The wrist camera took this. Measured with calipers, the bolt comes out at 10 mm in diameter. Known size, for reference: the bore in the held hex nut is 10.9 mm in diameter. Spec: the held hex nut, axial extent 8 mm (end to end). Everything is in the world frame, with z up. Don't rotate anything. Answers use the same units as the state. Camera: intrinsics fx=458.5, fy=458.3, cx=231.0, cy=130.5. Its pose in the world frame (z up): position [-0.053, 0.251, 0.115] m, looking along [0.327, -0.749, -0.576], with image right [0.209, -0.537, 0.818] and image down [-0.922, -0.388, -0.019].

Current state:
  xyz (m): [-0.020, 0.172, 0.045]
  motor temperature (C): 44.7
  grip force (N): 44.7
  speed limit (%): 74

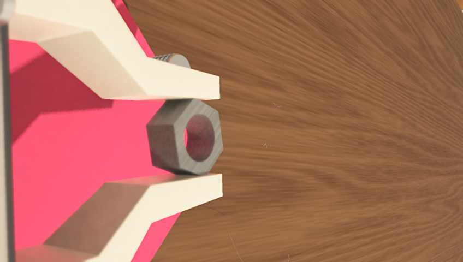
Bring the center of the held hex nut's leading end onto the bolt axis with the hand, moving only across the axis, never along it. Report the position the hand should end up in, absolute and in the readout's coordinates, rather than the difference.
[0.002, 0.166, 0.045]
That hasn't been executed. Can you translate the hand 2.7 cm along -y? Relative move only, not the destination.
[0.000, -0.027, 0.000]
